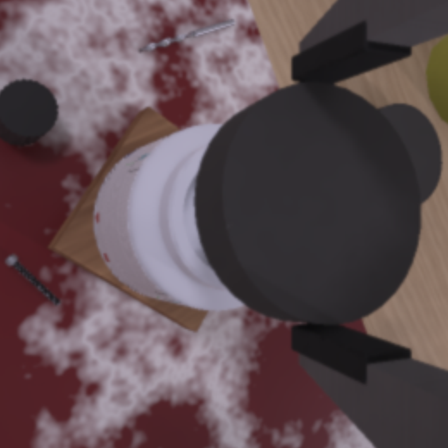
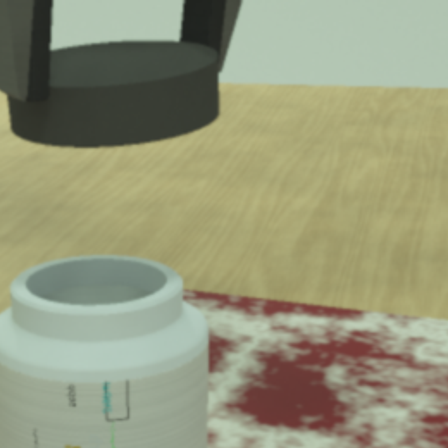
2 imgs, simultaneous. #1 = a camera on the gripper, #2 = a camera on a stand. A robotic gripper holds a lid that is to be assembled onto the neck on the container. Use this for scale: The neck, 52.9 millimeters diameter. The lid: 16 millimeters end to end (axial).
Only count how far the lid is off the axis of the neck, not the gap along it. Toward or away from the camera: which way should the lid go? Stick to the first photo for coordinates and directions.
Away from the camera
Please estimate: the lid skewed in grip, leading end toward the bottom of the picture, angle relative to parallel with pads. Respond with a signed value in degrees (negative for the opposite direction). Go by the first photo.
7
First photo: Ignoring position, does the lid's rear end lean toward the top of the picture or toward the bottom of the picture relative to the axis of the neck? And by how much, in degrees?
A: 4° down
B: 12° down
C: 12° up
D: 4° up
D
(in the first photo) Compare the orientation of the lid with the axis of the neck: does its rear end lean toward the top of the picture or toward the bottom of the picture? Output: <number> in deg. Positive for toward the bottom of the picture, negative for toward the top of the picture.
-4
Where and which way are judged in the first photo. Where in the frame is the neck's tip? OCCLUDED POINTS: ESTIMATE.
[241, 214]
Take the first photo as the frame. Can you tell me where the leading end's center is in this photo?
[297, 208]
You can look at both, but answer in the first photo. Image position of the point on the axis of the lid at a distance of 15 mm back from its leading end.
[330, 201]
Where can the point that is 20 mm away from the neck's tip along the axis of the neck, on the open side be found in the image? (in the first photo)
[271, 212]
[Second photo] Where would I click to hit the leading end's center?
[115, 118]
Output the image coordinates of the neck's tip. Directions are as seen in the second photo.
[96, 280]
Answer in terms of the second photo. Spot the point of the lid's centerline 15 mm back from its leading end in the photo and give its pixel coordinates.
[110, 64]
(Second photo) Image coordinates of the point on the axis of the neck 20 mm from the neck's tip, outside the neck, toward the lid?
[93, 216]
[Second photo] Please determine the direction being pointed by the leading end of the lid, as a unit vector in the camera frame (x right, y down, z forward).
[0.07, 0.88, 0.48]
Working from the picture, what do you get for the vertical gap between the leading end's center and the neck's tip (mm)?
49.9 mm
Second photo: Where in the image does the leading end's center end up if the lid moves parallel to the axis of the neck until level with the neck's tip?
[119, 287]
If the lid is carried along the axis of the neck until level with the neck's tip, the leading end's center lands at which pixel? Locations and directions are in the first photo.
[215, 215]
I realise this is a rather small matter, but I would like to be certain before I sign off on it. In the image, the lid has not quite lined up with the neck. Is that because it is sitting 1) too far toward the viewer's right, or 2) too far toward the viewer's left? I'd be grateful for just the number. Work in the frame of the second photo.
1
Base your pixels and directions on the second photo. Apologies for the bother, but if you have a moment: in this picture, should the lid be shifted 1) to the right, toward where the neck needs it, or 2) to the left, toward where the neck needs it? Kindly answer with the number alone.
2
